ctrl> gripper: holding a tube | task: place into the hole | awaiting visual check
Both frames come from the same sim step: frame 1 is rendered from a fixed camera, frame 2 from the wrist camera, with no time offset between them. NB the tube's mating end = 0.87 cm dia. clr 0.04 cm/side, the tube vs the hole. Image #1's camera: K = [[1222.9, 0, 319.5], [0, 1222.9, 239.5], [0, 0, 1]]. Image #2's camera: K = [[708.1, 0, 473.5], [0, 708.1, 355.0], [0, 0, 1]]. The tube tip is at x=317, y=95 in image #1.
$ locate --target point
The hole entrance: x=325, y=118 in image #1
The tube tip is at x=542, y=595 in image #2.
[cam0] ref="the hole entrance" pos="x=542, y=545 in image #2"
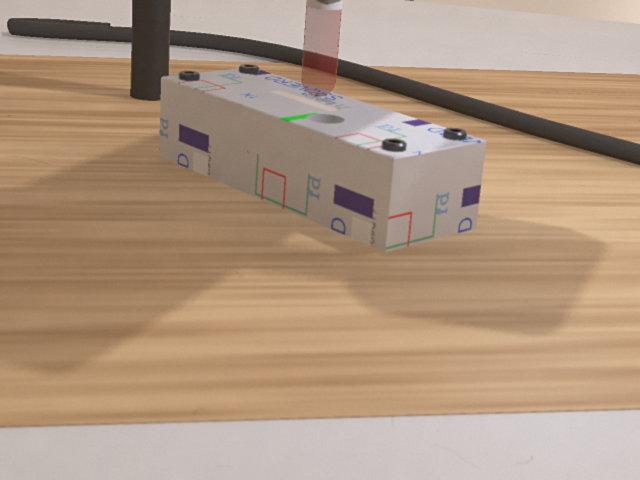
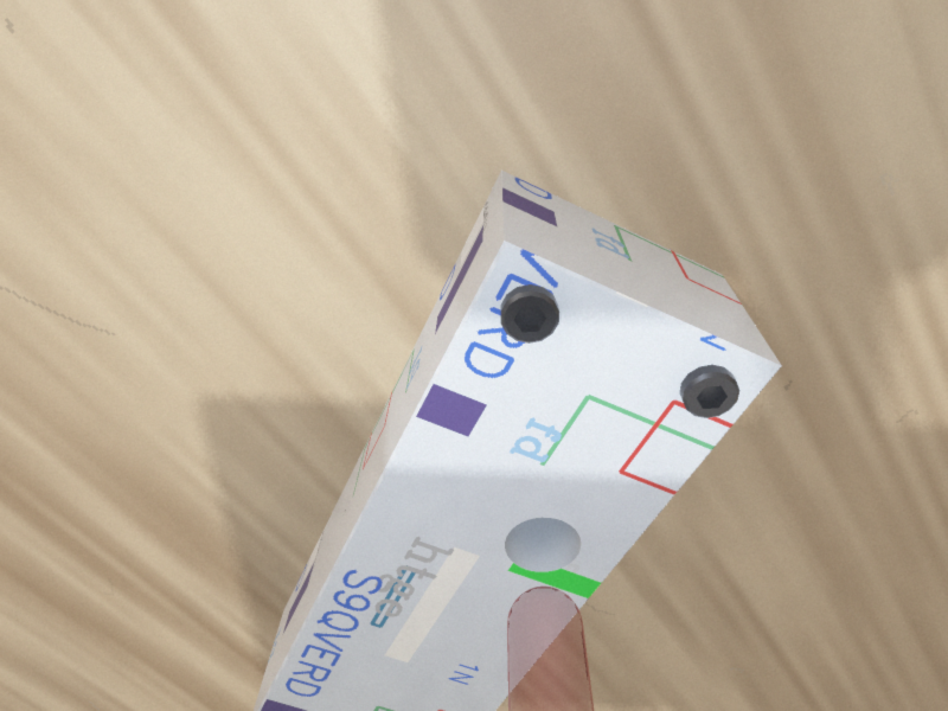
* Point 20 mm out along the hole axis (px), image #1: x=331, y=39
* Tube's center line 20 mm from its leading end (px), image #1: x=323, y=15
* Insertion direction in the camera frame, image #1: [-0.07, 0.94, 0.34]
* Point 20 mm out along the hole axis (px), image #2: x=555, y=696
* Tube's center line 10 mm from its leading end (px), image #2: x=548, y=671
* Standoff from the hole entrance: 5 mm
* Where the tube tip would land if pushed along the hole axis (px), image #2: x=540, y=561
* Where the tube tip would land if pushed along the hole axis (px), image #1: x=316, y=116
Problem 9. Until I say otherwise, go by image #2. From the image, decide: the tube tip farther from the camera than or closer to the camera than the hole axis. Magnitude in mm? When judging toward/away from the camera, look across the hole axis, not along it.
Farther, 3 mm
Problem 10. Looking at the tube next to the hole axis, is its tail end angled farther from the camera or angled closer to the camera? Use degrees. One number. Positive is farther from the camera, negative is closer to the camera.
0
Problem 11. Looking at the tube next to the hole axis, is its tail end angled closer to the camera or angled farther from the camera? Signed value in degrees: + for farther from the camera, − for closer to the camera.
0
